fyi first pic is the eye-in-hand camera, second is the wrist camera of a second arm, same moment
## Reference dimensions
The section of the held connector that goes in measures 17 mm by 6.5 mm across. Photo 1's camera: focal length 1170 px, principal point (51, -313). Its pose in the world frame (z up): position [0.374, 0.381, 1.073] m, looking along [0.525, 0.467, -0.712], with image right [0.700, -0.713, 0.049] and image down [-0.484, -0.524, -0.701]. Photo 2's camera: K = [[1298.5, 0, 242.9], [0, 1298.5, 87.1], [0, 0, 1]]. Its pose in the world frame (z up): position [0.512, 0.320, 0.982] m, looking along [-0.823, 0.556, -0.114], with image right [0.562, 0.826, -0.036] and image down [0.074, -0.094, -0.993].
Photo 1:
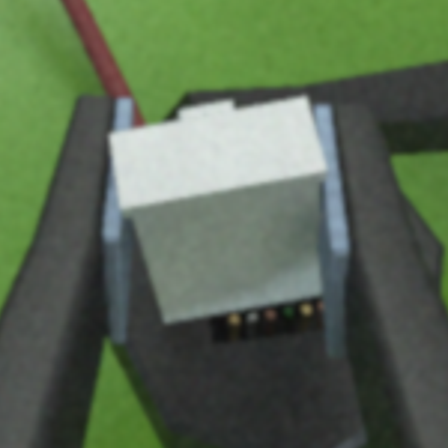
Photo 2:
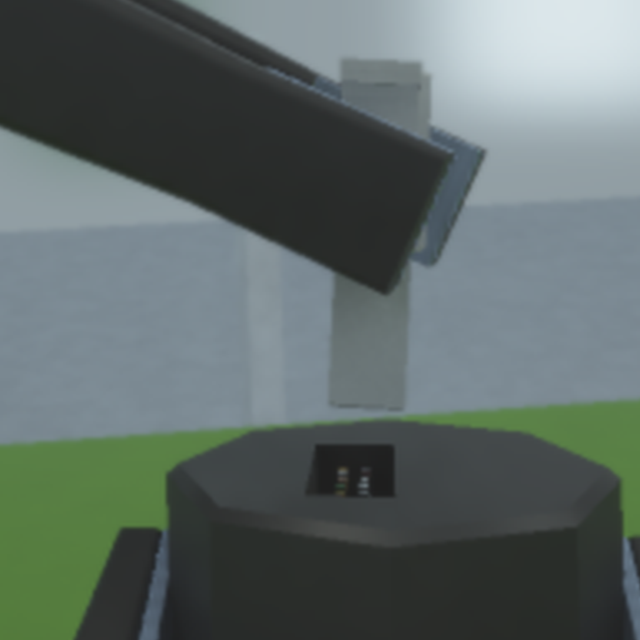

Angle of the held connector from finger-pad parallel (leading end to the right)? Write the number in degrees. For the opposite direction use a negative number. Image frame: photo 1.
4

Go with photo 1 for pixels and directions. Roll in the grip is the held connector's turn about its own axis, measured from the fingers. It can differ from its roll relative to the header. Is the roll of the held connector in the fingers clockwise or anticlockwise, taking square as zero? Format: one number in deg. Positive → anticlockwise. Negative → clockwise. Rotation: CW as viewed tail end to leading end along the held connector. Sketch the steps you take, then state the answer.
Across its leading end, its midline runs from (160, 291) to (316, 263)
Square in the fingers, that would run from (158, 274) to (319, 279)
So it's rolled about 12° anticlockwise
Answer: 12

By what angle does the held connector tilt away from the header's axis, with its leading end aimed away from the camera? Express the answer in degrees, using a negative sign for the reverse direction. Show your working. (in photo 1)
If it were straight, the held connector would be seen about 17° from end-on
It's seen about 20° from end-on
Its tail end leans 20 - 17 = 3° further from the camera, so its leading end points nearer to the camera
Answer: -3

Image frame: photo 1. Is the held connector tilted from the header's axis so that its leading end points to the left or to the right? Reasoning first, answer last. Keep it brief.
Leading end at (237, 277)
20 mm back along its center line: (223, 197)
If it were straight, that would be at (239, 208)
The difference has a component of 17.4 px to the left
At about 10.7 px/mm, that's 17.4 / 10.7 = 1.6 mm
Its tail end leans asin(1.6 / 20) = 5° that way, so its leading end points to the right
Answer: Right

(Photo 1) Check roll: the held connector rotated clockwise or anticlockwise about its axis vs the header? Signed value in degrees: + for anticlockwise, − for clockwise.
1
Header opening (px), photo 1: (287, 297)
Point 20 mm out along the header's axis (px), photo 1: (295, 232)
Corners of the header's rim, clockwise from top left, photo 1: (200, 273), (358, 252), (376, 322), (213, 344)
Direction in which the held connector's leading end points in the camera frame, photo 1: [0.18, 0.72, 0.67]
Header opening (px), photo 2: (352, 468)
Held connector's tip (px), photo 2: (365, 395)
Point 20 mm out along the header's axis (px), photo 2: (347, 235)
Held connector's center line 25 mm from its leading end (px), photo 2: (377, 120)
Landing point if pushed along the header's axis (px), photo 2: (366, 453)
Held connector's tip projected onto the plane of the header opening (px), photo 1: (237, 292)

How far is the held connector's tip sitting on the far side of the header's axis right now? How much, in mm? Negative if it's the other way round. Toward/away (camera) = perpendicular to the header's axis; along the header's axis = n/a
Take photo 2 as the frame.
5.2

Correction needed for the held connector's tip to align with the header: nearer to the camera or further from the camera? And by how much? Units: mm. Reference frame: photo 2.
Nearer, 5.2 mm
